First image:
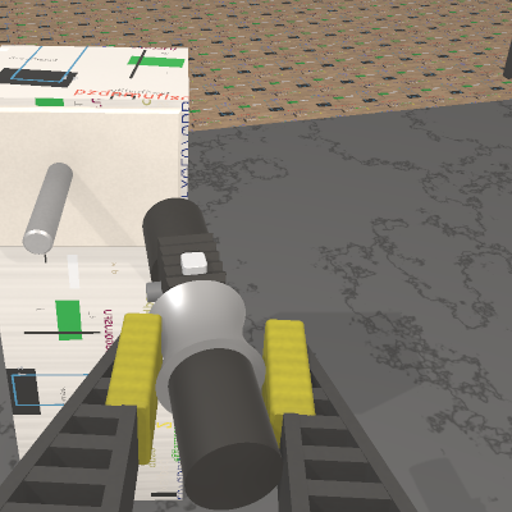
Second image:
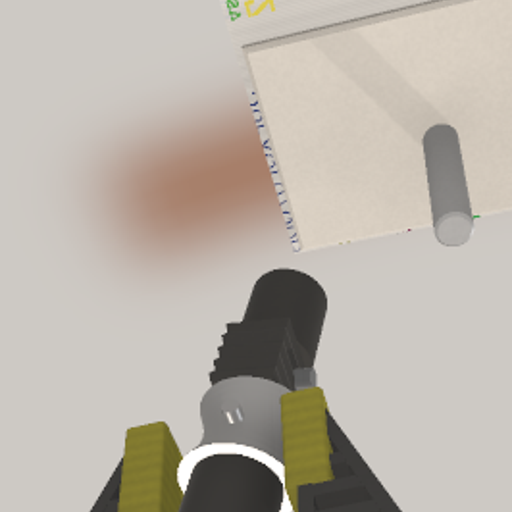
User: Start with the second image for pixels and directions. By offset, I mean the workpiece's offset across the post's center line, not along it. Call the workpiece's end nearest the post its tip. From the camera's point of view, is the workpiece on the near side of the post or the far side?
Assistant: The far side.

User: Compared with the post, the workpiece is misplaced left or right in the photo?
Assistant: Left

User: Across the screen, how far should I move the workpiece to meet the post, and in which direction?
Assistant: 25.8 mm to the right

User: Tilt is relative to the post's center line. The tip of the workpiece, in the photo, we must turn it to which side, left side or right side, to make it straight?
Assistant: left
